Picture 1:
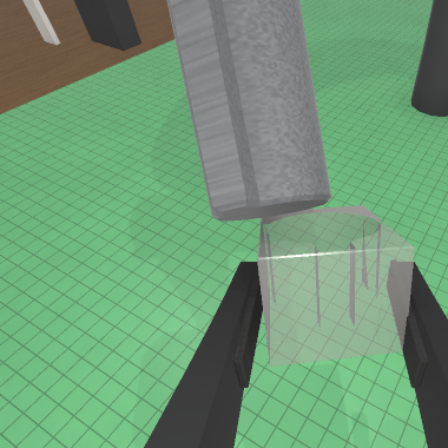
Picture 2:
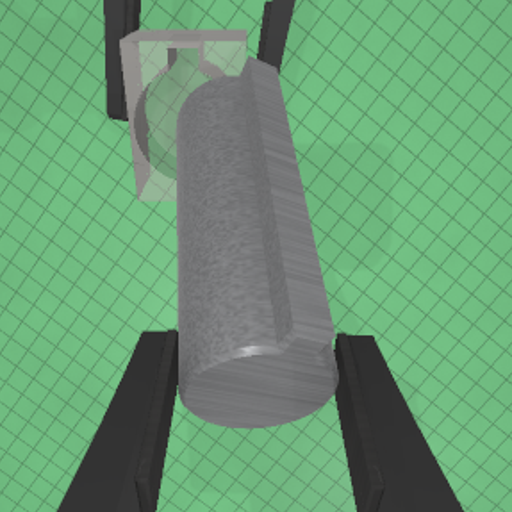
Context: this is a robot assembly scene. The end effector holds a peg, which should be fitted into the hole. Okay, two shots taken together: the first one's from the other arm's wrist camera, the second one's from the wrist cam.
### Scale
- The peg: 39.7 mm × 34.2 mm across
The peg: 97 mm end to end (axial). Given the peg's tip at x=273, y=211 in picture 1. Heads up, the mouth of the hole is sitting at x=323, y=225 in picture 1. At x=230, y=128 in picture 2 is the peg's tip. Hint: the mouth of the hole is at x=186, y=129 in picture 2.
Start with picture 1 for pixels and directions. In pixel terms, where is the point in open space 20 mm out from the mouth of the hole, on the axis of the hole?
x=321, y=155

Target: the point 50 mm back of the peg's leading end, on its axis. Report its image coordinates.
x=239, y=24

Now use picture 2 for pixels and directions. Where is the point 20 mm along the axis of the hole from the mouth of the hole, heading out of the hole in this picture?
x=179, y=147

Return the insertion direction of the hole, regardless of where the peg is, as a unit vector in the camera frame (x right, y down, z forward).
[0.04, -0.63, 0.78]

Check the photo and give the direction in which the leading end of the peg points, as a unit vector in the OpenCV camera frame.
[-0.06, -0.84, 0.54]

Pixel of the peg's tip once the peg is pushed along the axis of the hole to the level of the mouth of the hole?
x=230, y=124

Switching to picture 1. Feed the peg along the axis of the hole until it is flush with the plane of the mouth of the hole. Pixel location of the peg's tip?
x=275, y=230

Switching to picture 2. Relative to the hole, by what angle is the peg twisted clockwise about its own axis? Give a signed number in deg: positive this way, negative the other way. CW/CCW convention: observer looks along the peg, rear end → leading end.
+23.6

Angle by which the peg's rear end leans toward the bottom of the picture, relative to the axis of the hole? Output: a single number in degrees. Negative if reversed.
+18.0

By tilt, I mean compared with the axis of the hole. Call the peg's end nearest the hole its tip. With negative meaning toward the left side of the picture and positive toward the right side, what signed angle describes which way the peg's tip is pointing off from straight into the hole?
-5.5°

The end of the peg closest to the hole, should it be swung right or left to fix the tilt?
It should be swung right.

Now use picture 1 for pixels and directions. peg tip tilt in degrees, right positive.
6.7

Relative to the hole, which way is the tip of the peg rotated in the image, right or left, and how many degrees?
Right, 6.7 degrees
